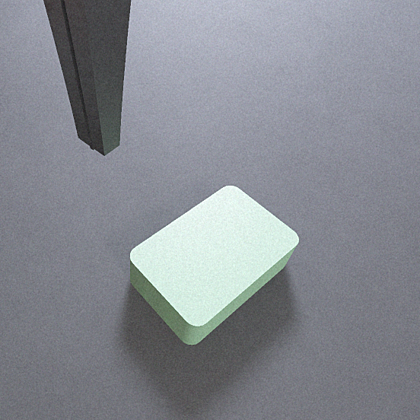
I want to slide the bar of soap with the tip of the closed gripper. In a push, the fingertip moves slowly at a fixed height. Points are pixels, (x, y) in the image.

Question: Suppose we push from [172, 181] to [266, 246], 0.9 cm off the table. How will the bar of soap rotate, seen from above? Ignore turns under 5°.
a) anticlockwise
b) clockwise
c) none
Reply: b
